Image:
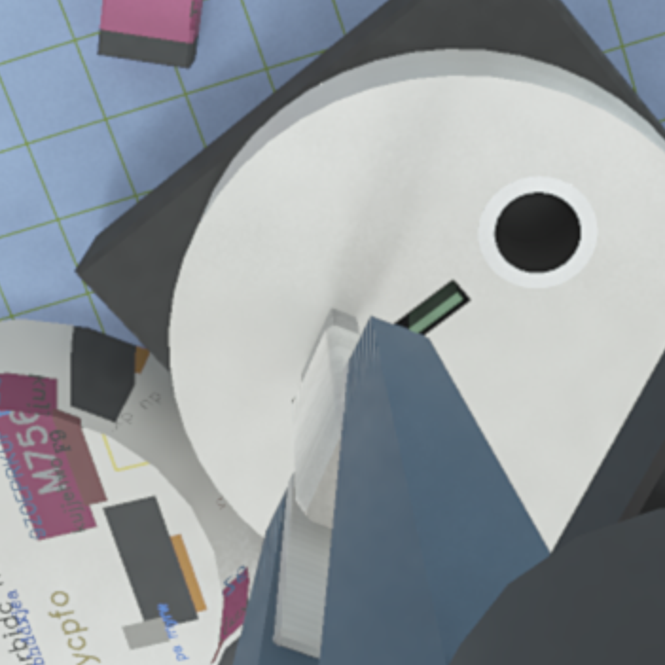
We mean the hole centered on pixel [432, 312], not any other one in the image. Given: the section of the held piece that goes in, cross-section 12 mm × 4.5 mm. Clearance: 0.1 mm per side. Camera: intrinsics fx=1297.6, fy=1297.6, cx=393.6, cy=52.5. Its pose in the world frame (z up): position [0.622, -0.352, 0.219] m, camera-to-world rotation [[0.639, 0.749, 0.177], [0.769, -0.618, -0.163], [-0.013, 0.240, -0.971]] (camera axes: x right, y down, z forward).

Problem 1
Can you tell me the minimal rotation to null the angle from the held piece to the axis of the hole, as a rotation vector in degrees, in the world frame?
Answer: [9, 0, 0]
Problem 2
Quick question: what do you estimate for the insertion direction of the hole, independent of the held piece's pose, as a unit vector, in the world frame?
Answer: [0.00, 0.00, -1.00]
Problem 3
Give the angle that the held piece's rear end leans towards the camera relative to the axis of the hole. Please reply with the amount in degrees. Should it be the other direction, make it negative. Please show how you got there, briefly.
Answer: Tip at (328, 346)
30 mm back along its center line: (339, 429)
If it were straight, that would be at (314, 450)
The difference has a component of 21.3 px nearer to the camera
At about 6.8 px/mm, that's 21.3 / 6.8 = 3.1 mm
Its rear end leans asin(3.1 / 30) = 6° that way, so its tip points further from the camera
Answer: 6
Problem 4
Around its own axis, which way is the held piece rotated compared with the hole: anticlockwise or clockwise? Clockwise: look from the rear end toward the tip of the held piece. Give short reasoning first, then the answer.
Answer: Across its tip, its midline runs from (315, 341) to (342, 351)
Matched to the hole, that would run from (319, 336) to (338, 356)
So it's rolled about 26° anticlockwise
Answer: Anticlockwise
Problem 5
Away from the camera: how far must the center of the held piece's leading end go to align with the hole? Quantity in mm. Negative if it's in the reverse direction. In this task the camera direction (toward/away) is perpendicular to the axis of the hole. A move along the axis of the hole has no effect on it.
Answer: -6.2
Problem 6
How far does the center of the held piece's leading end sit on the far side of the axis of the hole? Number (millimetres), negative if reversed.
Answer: 6.2
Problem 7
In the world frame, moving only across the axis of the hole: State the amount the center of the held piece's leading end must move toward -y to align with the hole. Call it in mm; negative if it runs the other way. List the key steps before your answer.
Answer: Move to the right ≈ 15.7 mm, along [0.68, 0.74, 0.00]
Move further from the camera ≈ -6.2 mm, along [0.74, -0.68, 0.00]
y: 15.7 × 0.74 + -6.2 × -0.68 = 15.8 mm
Answer: -15.8
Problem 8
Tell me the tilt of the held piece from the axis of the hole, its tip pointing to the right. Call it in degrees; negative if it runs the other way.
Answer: -6
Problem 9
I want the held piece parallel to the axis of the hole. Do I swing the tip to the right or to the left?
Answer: Right
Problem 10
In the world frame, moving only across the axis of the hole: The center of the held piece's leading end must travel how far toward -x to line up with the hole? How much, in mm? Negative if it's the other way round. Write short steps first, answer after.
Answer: Move to the right ≈ 15.7 mm, along [0.68, 0.74, 0.00]
Move further from the camera ≈ -6.2 mm, along [0.74, -0.68, 0.00]
x: 15.7 × 0.68 + -6.2 × 0.74 = 6.1 mm
Answer: -6.1
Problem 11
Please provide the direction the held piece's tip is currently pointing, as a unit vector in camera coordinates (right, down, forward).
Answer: [-0.10, -0.14, 0.99]
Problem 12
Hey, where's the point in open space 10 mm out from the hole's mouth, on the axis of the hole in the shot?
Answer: (433, 341)
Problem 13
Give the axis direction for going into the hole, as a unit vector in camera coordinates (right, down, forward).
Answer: [0.01, -0.24, 0.97]
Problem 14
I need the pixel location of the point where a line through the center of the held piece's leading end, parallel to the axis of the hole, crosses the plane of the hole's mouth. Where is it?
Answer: (329, 343)
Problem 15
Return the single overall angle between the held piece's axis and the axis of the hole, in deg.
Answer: 9
